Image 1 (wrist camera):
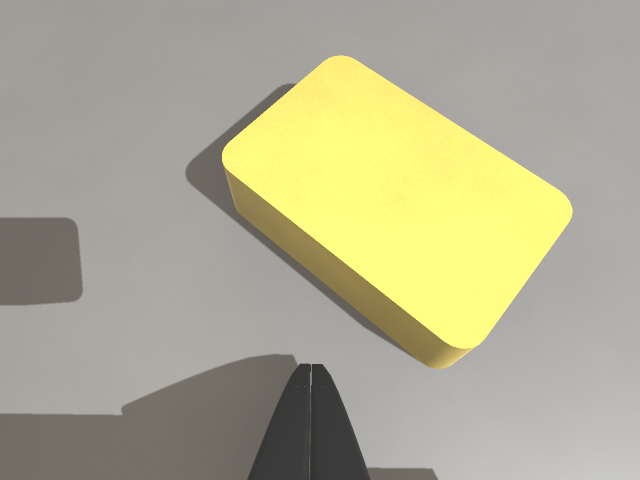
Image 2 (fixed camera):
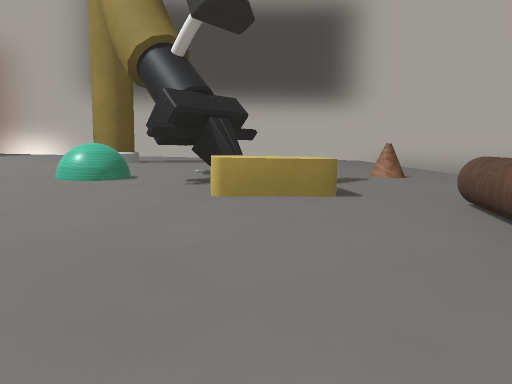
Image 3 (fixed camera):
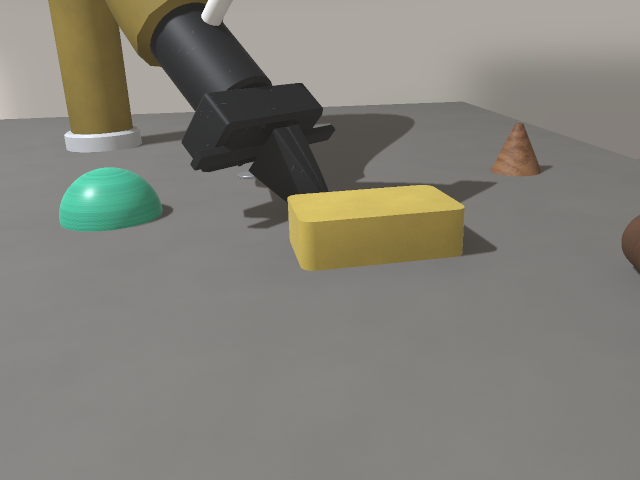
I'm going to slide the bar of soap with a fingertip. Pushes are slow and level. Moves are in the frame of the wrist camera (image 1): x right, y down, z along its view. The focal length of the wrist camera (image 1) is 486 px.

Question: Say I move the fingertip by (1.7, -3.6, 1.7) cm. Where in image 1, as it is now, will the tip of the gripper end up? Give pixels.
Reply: (364, 256)

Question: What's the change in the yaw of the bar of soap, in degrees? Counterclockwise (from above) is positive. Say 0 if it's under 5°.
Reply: 0

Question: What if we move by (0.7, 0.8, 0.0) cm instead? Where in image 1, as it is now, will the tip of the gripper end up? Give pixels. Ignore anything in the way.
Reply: (337, 415)

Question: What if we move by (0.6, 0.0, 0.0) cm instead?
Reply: (333, 387)

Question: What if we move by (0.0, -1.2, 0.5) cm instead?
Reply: (311, 342)
